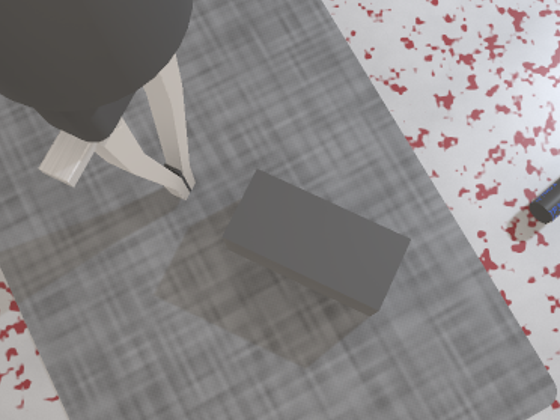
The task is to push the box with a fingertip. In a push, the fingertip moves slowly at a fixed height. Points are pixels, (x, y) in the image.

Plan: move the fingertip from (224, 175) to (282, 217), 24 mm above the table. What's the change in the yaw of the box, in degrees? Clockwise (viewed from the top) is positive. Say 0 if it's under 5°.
0

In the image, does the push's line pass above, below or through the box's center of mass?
Through it

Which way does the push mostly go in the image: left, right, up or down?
right
